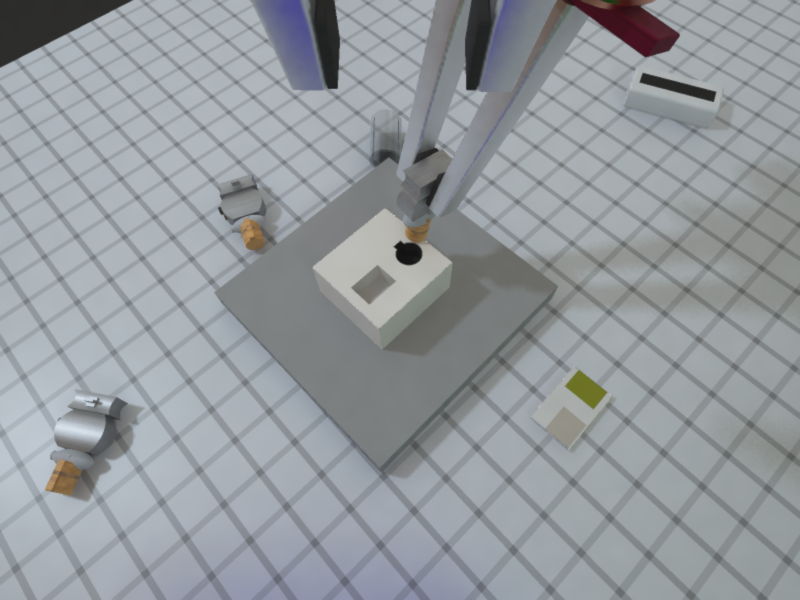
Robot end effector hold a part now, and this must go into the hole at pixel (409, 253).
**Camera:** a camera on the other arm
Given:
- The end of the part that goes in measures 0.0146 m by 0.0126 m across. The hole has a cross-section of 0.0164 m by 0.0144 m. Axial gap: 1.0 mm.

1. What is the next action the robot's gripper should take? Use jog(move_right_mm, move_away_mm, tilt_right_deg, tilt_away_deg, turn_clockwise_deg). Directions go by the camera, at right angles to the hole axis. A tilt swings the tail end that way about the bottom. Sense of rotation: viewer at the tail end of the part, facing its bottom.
jog(-3.9, -12.5, -8, -2, -6)
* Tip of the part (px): [415, 233]
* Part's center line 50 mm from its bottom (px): [430, 171]
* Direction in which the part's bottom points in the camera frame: [-0.11, 0.48, 0.87]
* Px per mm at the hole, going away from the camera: 1.5
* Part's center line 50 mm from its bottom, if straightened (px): [416, 173]
